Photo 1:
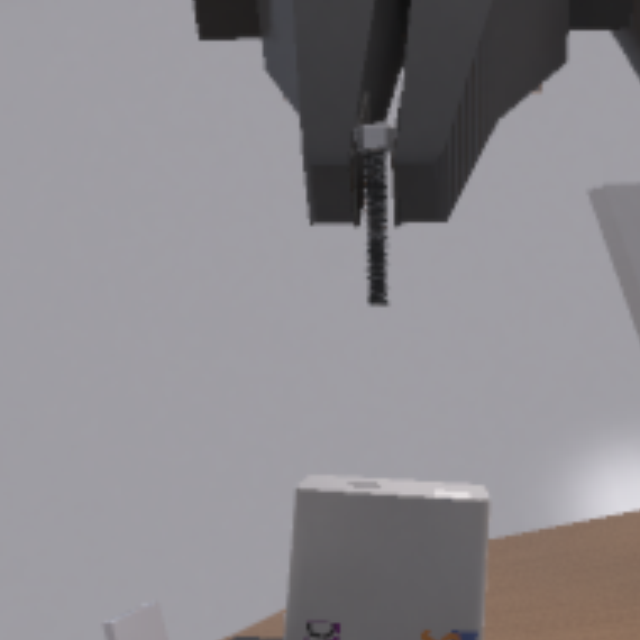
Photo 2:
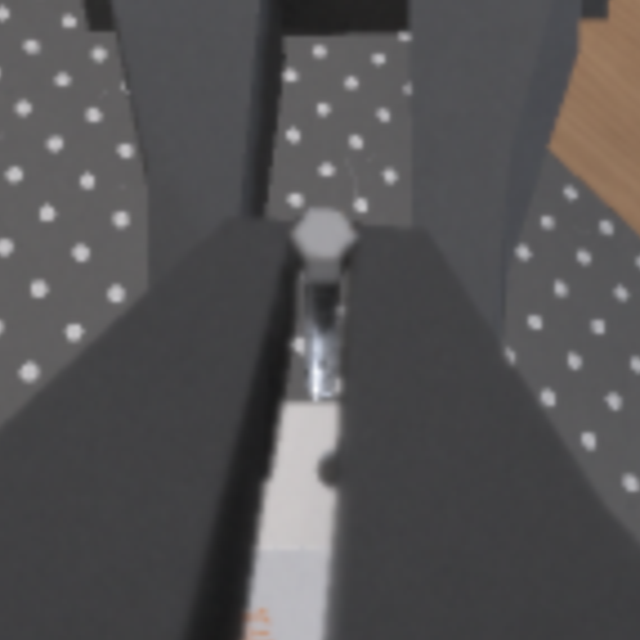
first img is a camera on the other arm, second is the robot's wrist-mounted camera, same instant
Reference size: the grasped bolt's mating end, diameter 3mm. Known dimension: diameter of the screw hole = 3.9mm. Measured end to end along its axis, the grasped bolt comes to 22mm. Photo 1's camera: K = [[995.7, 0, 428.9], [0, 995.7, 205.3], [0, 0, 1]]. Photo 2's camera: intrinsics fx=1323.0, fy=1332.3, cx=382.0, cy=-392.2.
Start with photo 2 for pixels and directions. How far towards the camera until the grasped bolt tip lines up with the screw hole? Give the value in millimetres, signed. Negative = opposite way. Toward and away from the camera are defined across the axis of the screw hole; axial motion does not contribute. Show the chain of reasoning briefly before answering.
Photo 2: tip at [320, 383], screw hole at [335, 468]
Photo 1: tip at [377, 306], screw hole at [363, 484]
Let g be the gap along the axis, d the offset away from photo 2's camera, and s the offset to the right in photo 2
s ≈ -0.4 mm
In photo 2 it looks 6.6 mm out along the axis: 0.4 g + 0.92 d = 6.6
In photo 1 it looks 20.8 mm out along the axis: 0.99 g - 0.12 d - 0.01 s = 20.8
Solving: g = 20.8 mm, d = -1.9 mm
So: -1.9
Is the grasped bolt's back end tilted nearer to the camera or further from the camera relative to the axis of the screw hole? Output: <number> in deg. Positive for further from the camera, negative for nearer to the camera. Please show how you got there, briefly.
Tip at [320, 383]
20 mm back along its center line: [323, 248]
If it were straight, that would be at [304, 259]
The difference has a component of 8.5 px further from the camera
At about 11.48 px/mm, that's 8.5 / 11.48 = 0.7 mm
Its back end leans asin(0.7 / 20) = 2° that way, so its tip points nearer to the camera
So: 2
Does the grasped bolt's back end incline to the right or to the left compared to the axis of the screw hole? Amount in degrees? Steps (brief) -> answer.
Tip at [320, 383]
20 mm back along its center line: [323, 248]
If it were straight, that would be at [304, 259]
The difference has a component of 20.8 px to the right
At about 12.11 px/mm, that's 20.8 / 12.11 = 1.7 mm
Its back end leans asin(1.7 / 20) = 5° that way, so its tip points to the left
So: right, 5 degrees
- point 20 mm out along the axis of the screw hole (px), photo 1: [375, 311]
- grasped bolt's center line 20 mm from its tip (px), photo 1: [375, 143]
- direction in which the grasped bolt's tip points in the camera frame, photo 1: [0.02, 0.99, -0.10]
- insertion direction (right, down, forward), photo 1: [-0.06, 0.99, -0.15]
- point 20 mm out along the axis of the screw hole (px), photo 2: [322, 365]
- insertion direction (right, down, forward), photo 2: [0.04, 0.83, 0.56]
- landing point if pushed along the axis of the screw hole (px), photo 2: [333, 489]
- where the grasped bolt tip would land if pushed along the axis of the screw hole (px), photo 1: [365, 482]
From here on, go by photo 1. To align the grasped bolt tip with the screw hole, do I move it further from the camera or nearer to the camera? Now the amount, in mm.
nearer, 1.9 mm
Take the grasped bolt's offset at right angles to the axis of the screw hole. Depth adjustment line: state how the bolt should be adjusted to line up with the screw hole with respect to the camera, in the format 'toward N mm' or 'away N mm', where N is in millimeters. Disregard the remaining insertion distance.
toward 1.9 mm
